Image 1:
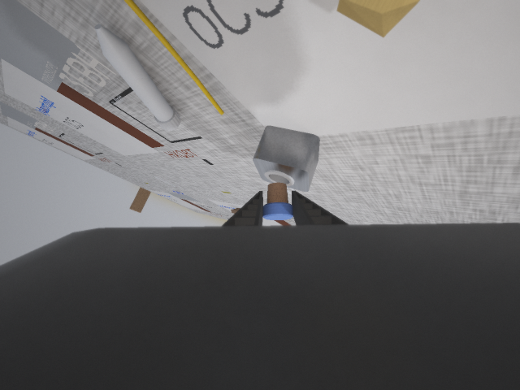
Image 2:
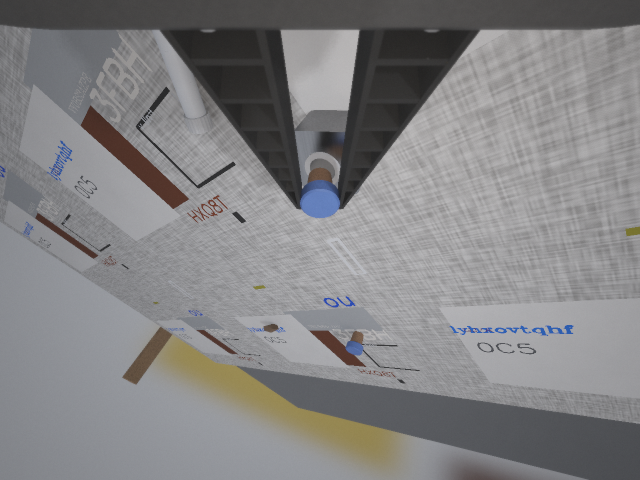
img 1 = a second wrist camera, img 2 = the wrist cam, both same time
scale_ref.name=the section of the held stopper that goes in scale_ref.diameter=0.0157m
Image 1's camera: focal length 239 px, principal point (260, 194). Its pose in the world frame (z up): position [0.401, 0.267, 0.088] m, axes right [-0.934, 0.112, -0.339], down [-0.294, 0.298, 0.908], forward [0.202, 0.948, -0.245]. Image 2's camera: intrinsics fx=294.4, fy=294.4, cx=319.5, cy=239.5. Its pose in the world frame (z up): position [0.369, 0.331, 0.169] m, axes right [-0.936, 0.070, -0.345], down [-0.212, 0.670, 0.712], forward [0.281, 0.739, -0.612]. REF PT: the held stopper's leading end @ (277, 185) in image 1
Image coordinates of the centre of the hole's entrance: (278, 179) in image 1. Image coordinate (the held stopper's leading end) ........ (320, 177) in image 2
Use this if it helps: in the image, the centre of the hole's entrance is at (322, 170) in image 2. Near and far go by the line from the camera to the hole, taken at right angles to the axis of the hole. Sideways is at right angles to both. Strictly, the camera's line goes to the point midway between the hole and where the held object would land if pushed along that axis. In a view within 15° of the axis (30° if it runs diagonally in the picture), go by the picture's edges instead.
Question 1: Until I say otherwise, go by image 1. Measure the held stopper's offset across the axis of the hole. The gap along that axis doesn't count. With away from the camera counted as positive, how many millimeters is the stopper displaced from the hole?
2 mm
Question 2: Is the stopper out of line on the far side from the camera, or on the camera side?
On the far side from the camera, 2 mm.
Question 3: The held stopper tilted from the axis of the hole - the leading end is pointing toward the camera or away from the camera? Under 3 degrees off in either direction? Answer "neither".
neither
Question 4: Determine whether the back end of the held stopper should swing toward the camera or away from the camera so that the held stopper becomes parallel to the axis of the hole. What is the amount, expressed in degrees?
1.1 degrees away
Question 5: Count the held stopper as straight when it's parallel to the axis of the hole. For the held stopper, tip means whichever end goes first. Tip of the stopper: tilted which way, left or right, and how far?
20.1° to the left
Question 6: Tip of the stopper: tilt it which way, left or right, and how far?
20.1° to the right
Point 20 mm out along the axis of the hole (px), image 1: (270, 203)
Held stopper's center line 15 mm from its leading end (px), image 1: (277, 204)
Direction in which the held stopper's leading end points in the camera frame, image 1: [-0.01, -0.96, 0.27]
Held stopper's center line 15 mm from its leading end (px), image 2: (320, 193)
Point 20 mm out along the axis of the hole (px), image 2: (310, 190)
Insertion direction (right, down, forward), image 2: [0.34, -0.71, 0.61]
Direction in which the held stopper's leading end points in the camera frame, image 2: [0.00, -0.76, 0.65]
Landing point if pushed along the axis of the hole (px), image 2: (322, 173)
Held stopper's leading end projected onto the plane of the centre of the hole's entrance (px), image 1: (279, 180)
